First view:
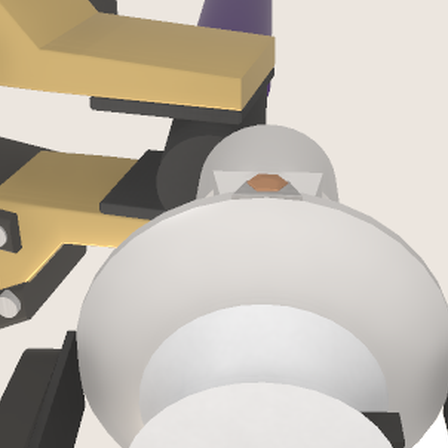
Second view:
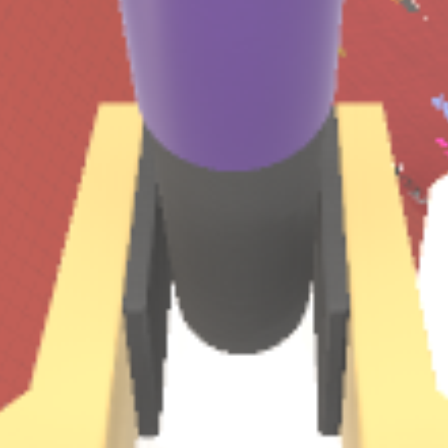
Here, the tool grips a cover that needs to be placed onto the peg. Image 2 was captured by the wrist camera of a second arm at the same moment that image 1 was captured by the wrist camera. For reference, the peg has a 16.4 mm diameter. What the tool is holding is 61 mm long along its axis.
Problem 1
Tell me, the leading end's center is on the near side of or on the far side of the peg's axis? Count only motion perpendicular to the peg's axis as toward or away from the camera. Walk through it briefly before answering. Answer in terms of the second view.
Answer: The second view: leading end at [243, 216], peg at [243, 284]
The first view: leading end at [267, 187], peg at [210, 185]
Let g be the gap along the axis, d the offset away from the second view's camera, and s the offset to the right in the second view
s ≈ 0.4 mm
In the second view it looks -8.1 mm out along the axis: 0.36 g - 0.93 d = -8.1
In the first view it looks -1.1 mm out along the axis: 0.45 g - 0.1 d - 0.89 s = -1.1
Solving: g = 0.3 mm, d = 8.8 mm
Answer: Far side
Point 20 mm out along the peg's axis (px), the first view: [199, 252]
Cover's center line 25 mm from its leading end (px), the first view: [265, 275]
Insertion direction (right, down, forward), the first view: [0.03, -0.49, 0.87]
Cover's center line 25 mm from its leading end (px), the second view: [246, 291]
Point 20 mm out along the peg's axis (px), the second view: [245, 341]
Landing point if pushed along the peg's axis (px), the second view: [243, 215]
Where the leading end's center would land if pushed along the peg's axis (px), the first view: [267, 186]
